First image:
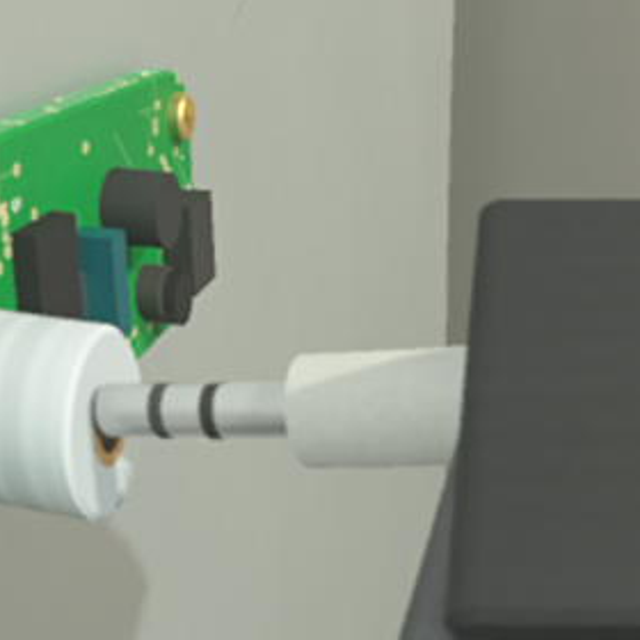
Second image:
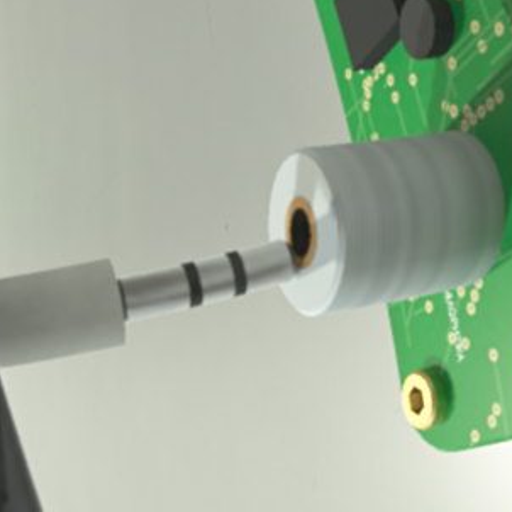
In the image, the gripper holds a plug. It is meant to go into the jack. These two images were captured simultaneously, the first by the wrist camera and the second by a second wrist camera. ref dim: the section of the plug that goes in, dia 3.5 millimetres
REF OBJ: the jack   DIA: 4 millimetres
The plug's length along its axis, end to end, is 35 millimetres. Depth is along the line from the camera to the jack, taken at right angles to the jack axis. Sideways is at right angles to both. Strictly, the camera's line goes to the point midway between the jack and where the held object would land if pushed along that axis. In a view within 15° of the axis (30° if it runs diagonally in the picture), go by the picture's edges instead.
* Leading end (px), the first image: (103, 409)
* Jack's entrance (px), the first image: (109, 424)
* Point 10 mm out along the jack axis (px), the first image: (257, 441)
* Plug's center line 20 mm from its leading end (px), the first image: (405, 408)
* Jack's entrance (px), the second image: (300, 232)
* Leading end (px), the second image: (290, 258)
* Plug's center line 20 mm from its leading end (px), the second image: (37, 317)
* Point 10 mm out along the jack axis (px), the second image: (178, 245)
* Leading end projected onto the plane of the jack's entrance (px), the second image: (294, 258)
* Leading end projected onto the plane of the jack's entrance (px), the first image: (97, 408)
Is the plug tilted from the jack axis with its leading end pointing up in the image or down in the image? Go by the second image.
Up
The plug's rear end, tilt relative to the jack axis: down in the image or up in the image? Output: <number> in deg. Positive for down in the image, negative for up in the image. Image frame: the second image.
8
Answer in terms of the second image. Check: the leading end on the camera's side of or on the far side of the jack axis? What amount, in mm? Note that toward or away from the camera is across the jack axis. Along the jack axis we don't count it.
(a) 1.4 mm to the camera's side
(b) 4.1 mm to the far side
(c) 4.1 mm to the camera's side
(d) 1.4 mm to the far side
d
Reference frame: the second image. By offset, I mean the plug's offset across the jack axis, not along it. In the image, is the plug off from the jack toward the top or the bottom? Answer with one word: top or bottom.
bottom
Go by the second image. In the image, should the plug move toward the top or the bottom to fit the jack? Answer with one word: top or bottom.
top
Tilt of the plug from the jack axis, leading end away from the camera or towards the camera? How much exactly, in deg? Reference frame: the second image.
Towards, 7°
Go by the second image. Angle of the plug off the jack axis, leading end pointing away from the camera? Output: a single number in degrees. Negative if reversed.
-7
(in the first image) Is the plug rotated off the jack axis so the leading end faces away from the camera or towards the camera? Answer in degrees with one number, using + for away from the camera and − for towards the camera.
9
